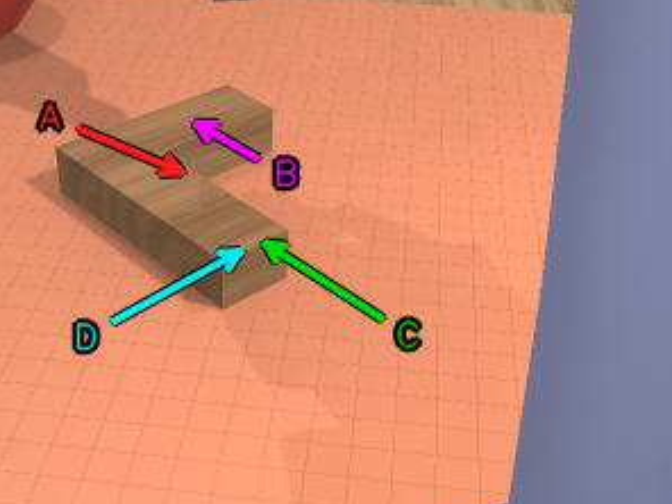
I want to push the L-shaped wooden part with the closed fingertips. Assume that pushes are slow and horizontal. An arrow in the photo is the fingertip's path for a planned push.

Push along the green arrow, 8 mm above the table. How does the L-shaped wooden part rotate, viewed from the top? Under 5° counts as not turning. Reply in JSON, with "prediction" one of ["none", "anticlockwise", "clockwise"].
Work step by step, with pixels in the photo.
The push goes from [381, 318] to [265, 243].
In the photo, it goes mostly left.
The center of mass is at [178, 182].
The push's line passes through the center of mass.
Pushing left, through the center of mass, slides it with almost no turn.
Answer: {"prediction": "none"}
